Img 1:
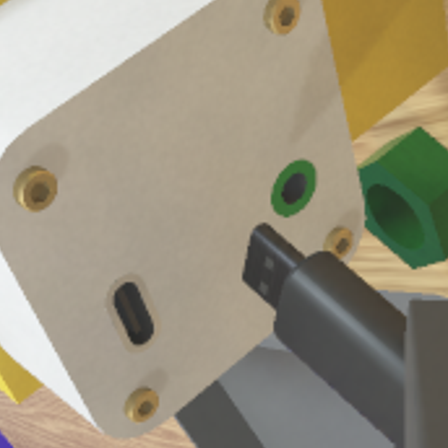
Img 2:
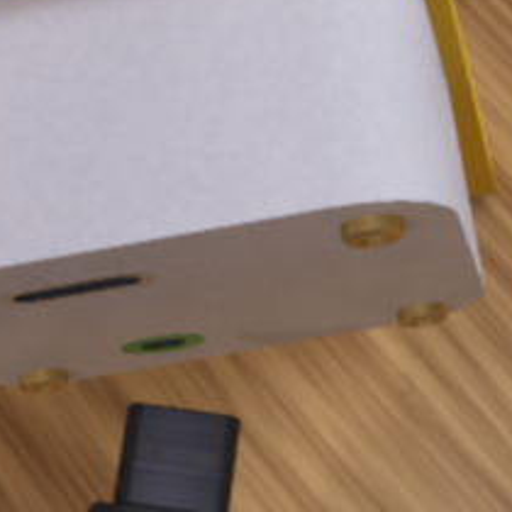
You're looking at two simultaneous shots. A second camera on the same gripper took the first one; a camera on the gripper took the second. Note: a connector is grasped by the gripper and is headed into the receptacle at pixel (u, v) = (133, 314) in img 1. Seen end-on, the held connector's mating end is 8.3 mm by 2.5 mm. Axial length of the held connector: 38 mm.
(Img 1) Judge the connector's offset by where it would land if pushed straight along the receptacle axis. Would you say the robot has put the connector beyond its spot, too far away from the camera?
Yes

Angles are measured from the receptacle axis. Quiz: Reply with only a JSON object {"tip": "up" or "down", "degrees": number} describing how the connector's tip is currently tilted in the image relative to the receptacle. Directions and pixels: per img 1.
{"tip": "up", "degrees": 7}

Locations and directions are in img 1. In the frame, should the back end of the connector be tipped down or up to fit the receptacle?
up

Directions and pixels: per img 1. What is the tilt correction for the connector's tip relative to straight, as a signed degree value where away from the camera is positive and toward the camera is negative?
+13°

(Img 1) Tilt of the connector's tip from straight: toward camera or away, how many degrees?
Toward, 13°

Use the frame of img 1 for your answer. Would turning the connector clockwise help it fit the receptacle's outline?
No.

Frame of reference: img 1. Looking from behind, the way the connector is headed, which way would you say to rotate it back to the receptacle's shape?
Counterclockwise.

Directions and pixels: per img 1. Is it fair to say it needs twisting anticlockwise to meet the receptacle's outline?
Yes

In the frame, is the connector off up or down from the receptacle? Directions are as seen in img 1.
up

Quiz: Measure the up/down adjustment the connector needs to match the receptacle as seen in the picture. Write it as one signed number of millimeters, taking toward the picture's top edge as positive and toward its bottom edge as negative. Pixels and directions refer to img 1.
-12.5 mm
